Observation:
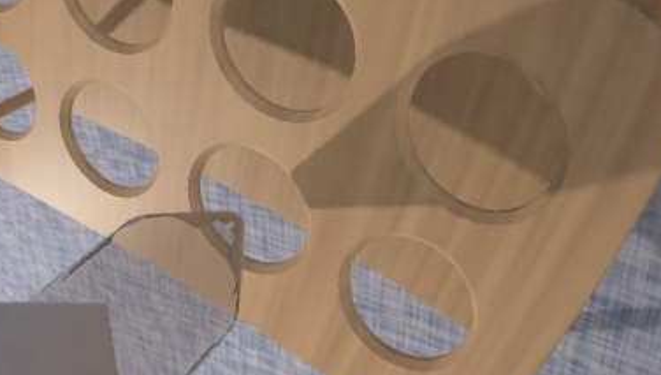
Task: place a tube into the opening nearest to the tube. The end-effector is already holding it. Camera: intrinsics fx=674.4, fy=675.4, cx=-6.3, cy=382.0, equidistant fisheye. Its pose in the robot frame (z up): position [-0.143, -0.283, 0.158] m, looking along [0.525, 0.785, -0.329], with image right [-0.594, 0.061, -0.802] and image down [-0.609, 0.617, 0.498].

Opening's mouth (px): [247, 210]
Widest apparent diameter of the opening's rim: 132 px
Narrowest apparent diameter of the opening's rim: 95 px
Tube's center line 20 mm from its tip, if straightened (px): [173, 272]
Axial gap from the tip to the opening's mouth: 7 mm
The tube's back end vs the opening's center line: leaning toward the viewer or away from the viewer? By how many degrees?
5.9° toward
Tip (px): [230, 225]
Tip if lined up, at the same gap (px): [229, 225]
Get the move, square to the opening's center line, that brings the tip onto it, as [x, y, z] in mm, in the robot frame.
[0.2, 0.0, 0.0]
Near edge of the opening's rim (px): [286, 177]
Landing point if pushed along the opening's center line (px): [247, 210]
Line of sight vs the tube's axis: 37.3°
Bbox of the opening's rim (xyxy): [193, 149, 304, 268]
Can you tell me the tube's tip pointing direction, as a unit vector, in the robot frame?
[0.21, 0.07, -0.98]
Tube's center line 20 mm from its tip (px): [182, 272]
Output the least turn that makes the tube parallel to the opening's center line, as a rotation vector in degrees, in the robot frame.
[-4, 5, 0]
